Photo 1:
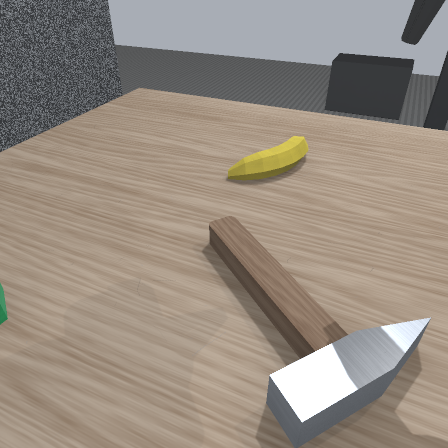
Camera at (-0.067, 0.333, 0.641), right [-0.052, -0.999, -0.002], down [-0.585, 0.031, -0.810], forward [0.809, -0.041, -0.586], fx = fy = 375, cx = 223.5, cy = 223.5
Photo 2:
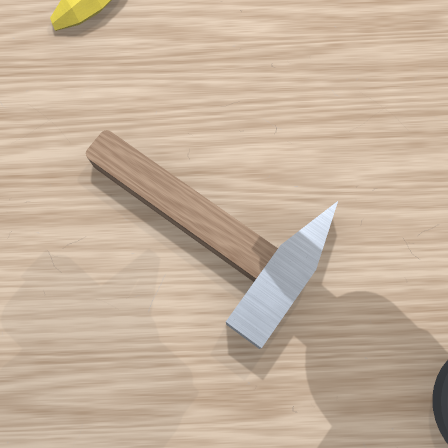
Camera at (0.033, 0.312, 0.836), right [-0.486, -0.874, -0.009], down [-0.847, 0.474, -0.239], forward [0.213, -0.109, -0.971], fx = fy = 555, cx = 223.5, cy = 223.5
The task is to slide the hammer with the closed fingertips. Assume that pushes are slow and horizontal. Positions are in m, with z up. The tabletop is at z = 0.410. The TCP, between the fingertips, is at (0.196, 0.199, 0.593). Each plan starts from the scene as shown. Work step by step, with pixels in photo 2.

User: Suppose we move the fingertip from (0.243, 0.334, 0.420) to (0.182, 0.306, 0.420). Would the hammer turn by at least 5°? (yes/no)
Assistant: Center of mass: (272, 275)
Path: (76, 139) to (143, 186)
Looking along the push, its line passes 0.001 m right of the center of mass.
That leaves almost no lever to turn it.
Answer: no

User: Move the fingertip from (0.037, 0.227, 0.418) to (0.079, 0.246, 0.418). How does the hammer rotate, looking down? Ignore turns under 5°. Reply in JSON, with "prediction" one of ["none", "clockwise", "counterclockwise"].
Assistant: Center of mass: (272, 275)
Path: (324, 299) to (274, 263)
Looking along the push, its line passes 0.010 m right of the center of mass.
Pushing on the right turns it counterclockwise.
Answer: {"prediction": "counterclockwise"}

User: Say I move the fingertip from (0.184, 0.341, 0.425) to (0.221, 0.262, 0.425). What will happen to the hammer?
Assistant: Center of mass: (272, 275)
Path: (100, 203) to (168, 118)
Looking along the push, its line passes 0.139 m left of the center of mass.
Pushing on the left turns it clockwise.
Answer: It slides, and turns clockwise by about 25° (seen from above).

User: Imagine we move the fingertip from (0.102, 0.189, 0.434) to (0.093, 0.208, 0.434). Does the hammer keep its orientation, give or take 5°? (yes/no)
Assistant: Center of mass: (272, 275)
Path: (326, 196) to (310, 218)
Looking along the push, its line passes 0.001 m right of the center of mass.
That leaves almost no lever to turn it.
Answer: yes
